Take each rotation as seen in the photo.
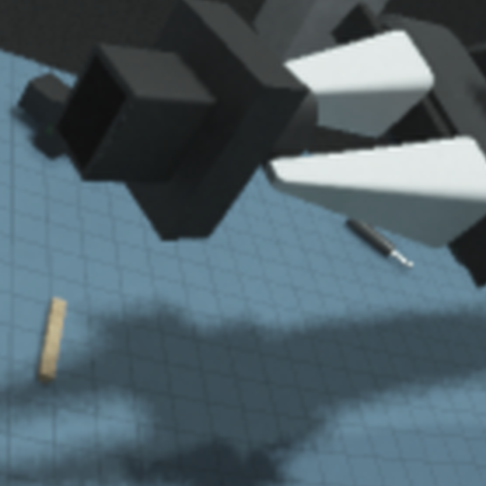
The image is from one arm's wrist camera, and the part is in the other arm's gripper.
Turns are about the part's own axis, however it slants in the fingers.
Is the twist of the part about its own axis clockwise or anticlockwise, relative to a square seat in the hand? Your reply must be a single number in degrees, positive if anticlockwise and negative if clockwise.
14.0
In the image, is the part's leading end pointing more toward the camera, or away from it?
Toward
